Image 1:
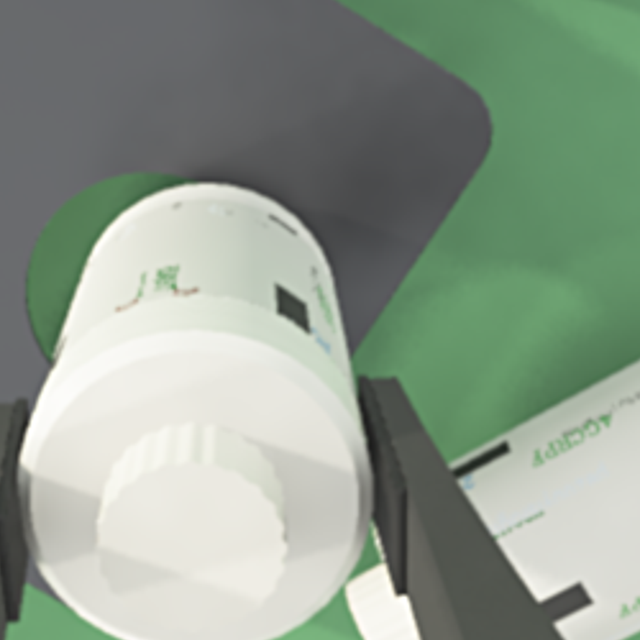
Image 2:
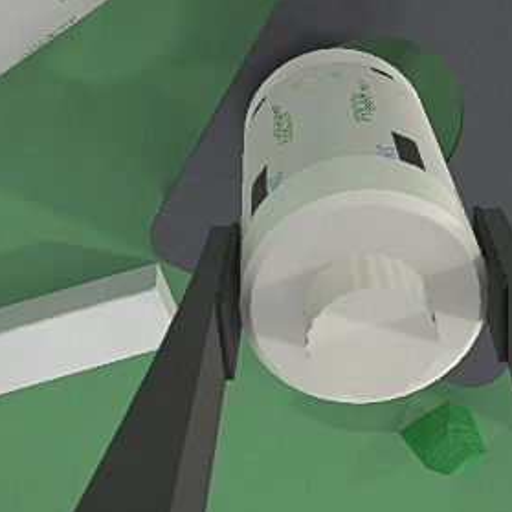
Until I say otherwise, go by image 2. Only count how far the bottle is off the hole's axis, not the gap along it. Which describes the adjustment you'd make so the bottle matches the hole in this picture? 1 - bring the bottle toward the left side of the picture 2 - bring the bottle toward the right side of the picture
2

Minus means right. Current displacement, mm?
10.5 mm

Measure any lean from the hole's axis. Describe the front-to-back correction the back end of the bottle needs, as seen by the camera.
Leaning away from the camera

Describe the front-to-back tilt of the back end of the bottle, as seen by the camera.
Leaning toward the camera

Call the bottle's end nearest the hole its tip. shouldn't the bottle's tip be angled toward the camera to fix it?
yes

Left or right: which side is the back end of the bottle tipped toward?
Left

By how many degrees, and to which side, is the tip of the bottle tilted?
2° to the right
